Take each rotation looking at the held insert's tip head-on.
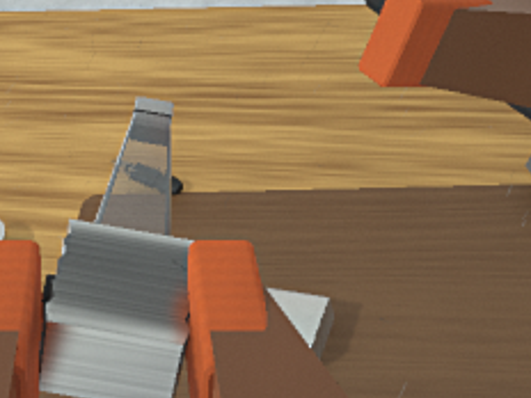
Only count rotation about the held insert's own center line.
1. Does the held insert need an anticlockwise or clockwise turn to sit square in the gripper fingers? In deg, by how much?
clockwise, 8.2 deg

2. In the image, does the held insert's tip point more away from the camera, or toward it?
away

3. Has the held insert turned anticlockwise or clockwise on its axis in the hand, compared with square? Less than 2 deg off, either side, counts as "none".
anticlockwise
